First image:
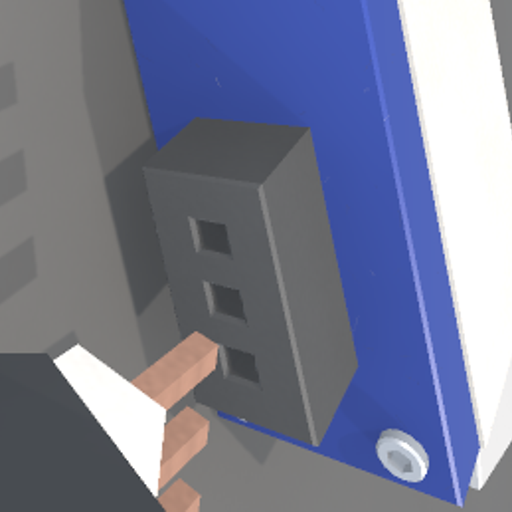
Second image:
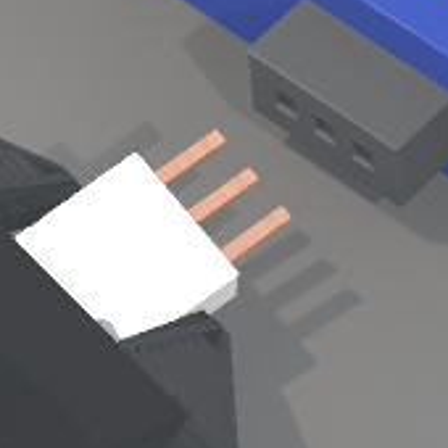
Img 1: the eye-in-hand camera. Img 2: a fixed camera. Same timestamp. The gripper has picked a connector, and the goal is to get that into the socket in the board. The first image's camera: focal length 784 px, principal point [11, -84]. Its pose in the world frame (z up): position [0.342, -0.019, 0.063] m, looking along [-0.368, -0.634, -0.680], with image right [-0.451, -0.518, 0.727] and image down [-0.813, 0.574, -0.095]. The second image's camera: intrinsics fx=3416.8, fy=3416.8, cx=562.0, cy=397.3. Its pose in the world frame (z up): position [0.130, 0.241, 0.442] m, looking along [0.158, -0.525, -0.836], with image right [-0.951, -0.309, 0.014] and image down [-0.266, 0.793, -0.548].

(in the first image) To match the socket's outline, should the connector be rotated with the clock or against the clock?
against
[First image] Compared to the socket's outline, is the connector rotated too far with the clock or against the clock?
with
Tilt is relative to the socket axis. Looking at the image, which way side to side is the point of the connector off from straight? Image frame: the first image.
Right
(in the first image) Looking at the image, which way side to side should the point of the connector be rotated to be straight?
Left
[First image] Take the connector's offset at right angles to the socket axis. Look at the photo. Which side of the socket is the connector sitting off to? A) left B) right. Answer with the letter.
B
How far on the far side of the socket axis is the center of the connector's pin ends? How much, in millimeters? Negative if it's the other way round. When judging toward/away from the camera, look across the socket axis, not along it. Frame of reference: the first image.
-2.8
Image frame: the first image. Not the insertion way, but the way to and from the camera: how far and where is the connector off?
2.8 mm too close to the camera
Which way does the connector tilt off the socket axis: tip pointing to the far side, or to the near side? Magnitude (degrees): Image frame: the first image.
far side, 5.6°
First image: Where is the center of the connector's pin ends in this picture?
[196, 424]
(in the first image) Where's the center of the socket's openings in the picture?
[225, 303]
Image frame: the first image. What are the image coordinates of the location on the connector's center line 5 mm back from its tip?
[165, 453]
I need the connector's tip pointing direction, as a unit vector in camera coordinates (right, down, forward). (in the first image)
[0.72, -0.08, 0.68]
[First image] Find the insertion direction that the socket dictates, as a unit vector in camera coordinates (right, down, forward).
[0.65, -0.24, 0.72]
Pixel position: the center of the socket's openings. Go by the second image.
[323, 129]
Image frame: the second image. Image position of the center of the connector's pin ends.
[253, 175]
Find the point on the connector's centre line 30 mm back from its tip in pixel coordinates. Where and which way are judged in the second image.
[98, 286]
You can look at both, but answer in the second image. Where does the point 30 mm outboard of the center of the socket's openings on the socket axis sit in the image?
[194, 249]
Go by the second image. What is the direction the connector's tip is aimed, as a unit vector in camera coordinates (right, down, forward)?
[0.75, -0.58, 0.31]
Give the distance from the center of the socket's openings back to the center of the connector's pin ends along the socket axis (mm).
16.4 mm
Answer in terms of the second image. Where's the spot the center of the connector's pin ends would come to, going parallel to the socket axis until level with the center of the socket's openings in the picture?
[323, 111]
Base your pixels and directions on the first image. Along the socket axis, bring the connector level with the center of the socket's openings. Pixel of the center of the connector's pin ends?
[267, 317]
